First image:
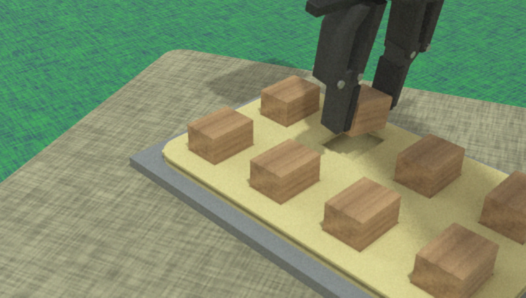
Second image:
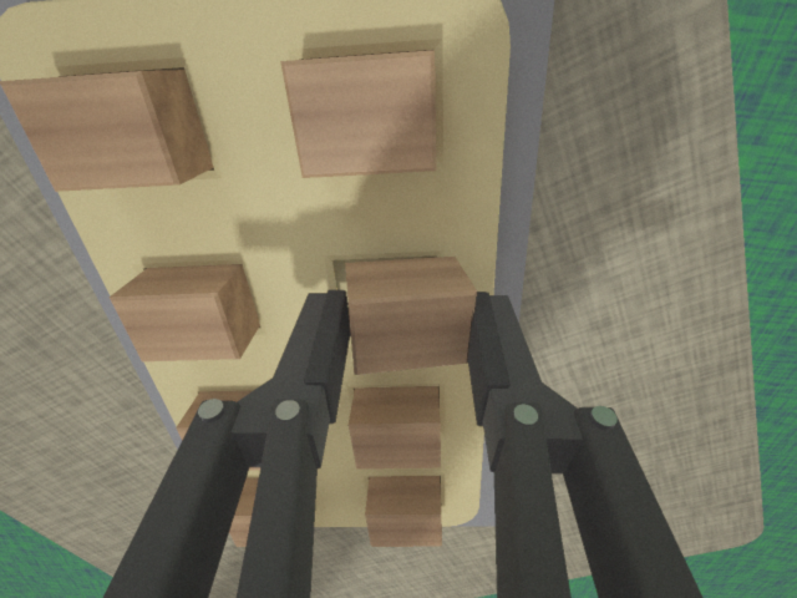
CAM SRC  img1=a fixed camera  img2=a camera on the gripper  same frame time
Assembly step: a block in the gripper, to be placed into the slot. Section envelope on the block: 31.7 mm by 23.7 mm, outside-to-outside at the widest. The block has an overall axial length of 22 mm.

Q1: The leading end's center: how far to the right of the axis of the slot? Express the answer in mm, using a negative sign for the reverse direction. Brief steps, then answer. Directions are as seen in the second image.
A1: Leading end at (400, 293), slot at (387, 294)
Gap along the axis ≈ 7.1 mm
Pushed straight in, it lands at (401, 282)
Its miss has a component of 12.8 px right
Scale that way ≈ 3.11 px/mm
Offset = 12.8 / 3.11 = 4.1 mm
=> +4.1
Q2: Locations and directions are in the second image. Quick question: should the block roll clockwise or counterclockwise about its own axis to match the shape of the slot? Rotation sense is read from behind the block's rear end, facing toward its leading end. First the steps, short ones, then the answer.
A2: Across its leading end, its midline runs from (350, 297) to (448, 290)
Matched to the slot, that would run from (351, 300) to (448, 287)
So it's rolled about 4° clockwise
=> Counterclockwise
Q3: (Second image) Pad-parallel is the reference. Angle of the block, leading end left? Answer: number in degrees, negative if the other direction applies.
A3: +10
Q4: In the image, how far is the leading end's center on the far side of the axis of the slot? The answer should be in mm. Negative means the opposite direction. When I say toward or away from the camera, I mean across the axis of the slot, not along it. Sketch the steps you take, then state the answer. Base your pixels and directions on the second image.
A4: The second image: leading end at (400, 293), slot at (387, 294)
The first image: leading end at (354, 125), slot at (353, 140)
Let g be the gap along the axis, d the offset away from the second image's camera, and s the offset to the right in the second image
s ≈ 4.1 mm
In the second image it looks -0.6 mm out along the axis: 0.5 g + 0.87 d - 0.03 s = -0.6
In the first image it looks 9.3 mm out along the axis: 0.85 g - 0.37 d + 0.37 s = 9.3
Solving: g = 7.1 mm, d = -4.6 mm
=> -4.6
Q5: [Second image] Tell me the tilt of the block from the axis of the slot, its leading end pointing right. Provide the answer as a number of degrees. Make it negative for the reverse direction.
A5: -11
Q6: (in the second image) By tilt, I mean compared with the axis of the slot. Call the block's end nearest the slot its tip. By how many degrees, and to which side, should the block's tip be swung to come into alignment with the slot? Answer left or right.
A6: 11 degrees, right
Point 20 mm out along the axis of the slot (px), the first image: (355, 112)
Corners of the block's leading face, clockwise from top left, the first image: (325, 122), (356, 115), (382, 128), (351, 137)
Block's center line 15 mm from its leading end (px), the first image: (359, 103)
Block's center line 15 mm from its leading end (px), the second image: (409, 321)
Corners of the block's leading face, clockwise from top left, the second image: (348, 264), (450, 257), (446, 319), (353, 327)
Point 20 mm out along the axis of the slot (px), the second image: (382, 329)
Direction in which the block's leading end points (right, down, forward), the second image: [-0.16, -0.52, 0.84]
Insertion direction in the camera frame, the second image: [0.03, -0.52, 0.85]
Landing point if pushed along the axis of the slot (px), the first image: (353, 135)
